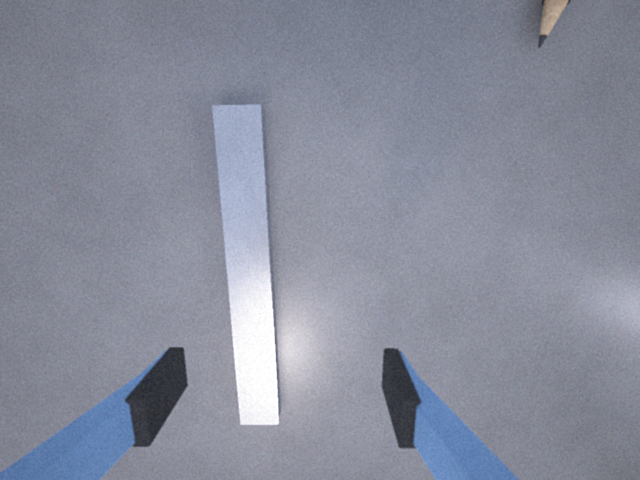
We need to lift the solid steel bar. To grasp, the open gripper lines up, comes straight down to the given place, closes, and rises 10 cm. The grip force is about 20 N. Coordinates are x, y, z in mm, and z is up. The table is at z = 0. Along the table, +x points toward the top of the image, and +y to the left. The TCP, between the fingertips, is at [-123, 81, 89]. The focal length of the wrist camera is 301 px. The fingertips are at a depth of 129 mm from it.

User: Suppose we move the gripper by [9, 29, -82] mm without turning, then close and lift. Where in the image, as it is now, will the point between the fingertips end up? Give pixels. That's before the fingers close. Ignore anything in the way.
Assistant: [256, 280]

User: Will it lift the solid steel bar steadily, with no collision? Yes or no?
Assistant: Yes

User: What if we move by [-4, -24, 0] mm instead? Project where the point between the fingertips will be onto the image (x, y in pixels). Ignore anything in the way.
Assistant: [339, 375]
